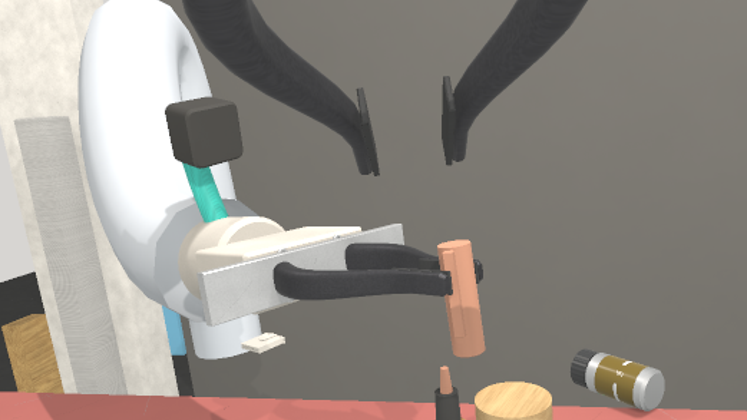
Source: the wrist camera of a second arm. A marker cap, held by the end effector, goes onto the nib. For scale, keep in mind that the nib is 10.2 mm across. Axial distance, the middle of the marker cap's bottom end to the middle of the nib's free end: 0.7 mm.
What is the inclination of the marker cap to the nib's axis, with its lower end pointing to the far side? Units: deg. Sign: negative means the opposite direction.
-1

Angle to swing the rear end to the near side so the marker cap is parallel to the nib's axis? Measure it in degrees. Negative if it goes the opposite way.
1

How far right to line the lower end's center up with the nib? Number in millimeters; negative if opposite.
-10.5

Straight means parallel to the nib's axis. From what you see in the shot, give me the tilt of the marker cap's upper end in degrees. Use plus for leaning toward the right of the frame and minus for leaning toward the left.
-4°

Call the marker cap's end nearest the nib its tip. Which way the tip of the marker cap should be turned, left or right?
It should be turned to the left.

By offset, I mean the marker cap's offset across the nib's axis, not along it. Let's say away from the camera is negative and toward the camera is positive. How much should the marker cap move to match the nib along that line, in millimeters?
+13.0 mm
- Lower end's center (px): (469, 351)
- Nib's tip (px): (444, 367)
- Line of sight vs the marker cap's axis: 68 deg
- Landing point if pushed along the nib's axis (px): (469, 352)
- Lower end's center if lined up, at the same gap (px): (444, 366)
